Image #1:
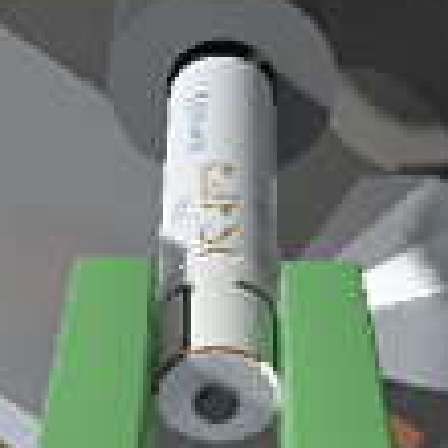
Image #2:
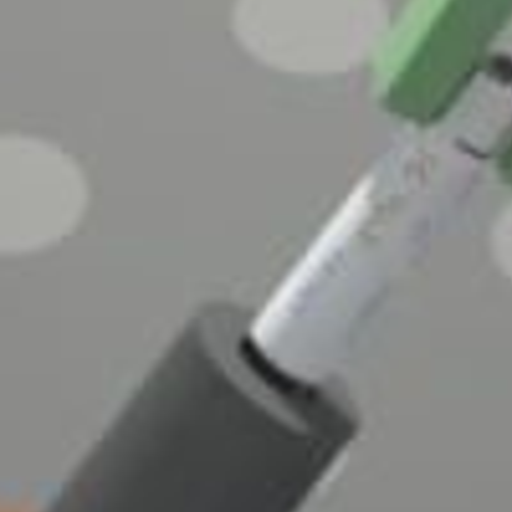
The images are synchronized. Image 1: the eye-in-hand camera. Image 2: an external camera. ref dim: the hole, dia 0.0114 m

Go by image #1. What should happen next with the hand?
It's lined up and straight, so guide it straight in.
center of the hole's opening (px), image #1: (222, 87)
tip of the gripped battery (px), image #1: (221, 99)
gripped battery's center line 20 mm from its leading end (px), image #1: (219, 218)
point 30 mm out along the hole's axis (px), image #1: (219, 271)
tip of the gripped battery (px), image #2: (288, 355)
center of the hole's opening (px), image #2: (277, 369)
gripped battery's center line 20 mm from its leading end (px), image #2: (386, 227)
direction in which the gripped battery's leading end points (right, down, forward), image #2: [-0.57, 0.79, 0.24]
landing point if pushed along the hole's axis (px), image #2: (277, 369)
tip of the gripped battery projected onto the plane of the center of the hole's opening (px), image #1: (222, 87)
